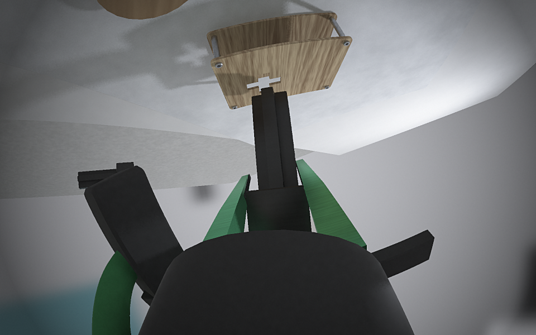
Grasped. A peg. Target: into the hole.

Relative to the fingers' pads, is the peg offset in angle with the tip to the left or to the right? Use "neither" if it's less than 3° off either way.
right
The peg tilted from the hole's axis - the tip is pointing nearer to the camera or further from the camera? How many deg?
further, 1.3°
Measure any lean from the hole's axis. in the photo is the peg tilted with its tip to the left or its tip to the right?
right
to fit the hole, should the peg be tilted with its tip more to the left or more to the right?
left
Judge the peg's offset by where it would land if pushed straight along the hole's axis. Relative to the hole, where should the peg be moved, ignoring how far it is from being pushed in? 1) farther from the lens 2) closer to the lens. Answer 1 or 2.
2
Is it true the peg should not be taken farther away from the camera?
Yes
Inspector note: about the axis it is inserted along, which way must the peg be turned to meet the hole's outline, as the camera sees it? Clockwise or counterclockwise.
clockwise
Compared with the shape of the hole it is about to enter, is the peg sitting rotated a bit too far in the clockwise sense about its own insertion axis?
No
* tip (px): x=269, y=95
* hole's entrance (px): x=264, y=83
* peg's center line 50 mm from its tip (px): x=275, y=149
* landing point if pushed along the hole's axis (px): x=266, y=85
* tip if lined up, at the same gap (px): x=267, y=93
